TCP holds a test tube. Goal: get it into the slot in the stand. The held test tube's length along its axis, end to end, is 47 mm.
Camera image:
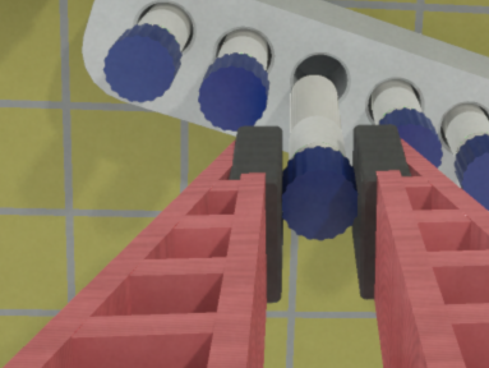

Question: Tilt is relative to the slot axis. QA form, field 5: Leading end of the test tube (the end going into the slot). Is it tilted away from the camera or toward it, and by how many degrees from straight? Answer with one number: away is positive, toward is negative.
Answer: -2°
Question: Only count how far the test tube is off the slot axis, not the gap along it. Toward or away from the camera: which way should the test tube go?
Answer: Toward the camera
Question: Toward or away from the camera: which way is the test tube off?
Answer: Away from the camera
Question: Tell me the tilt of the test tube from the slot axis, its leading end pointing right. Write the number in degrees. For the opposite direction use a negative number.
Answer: -1
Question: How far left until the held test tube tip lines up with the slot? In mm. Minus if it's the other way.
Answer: -1
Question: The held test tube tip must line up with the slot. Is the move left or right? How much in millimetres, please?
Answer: 1 mm right
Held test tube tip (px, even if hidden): (313, 95)
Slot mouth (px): (320, 81)
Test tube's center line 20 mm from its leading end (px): (316, 134)
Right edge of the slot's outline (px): (347, 80)
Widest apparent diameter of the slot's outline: 55 px
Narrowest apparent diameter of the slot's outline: 52 px
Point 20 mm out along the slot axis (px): (322, 115)
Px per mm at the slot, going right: 5.1
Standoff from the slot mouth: 1 mm
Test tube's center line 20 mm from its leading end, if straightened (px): (314, 131)
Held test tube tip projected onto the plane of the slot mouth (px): (313, 93)
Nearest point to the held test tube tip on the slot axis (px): (320, 83)
